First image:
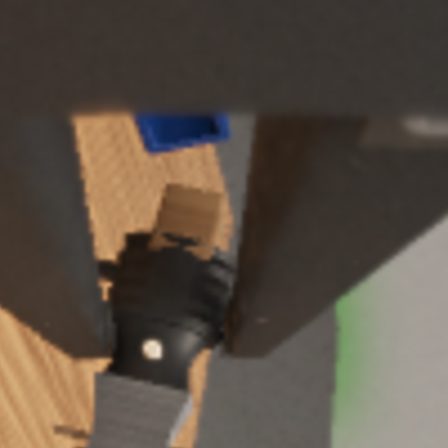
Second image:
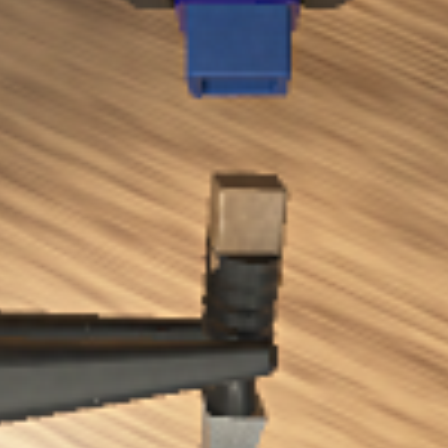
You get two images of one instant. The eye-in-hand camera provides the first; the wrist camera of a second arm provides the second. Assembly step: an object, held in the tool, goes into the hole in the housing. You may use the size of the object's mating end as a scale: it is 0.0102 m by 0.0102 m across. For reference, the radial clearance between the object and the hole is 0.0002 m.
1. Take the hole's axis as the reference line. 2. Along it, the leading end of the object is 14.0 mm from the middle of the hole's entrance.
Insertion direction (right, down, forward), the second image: [-0.01, -0.99, 0.14]
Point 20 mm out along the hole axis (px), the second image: x=239, y=222

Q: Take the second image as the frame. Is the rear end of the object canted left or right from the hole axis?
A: Left

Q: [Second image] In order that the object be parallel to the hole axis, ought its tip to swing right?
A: No
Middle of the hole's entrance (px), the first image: x=182, y=127
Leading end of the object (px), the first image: x=196, y=202
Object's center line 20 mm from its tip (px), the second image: x=238, y=310
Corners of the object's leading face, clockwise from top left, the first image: x=167, y=181, x=226, y=194, x=223, y=222, x=167, y=210

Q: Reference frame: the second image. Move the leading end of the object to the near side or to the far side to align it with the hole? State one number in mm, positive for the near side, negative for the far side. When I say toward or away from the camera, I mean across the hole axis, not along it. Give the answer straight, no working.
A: 0
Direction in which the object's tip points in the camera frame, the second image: [0.09, -0.97, -0.23]

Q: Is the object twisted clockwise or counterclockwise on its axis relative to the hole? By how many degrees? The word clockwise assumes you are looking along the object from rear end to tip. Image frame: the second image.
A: Clockwise, 9.4°

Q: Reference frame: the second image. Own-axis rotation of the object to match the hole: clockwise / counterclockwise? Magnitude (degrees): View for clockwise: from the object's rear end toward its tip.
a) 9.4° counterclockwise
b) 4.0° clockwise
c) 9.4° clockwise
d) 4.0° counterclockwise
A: a
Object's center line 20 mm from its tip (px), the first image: x=166, y=309

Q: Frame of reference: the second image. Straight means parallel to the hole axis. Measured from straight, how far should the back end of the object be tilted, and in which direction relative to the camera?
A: 21.3°, toward the camera
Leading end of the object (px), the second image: x=249, y=180
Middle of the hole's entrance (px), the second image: x=238, y=86
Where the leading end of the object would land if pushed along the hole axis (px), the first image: x=184, y=131
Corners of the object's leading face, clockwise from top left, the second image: x=212, y=171, x=276, y=174, x=288, y=190, x=220, y=187
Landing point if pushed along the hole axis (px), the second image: x=248, y=86
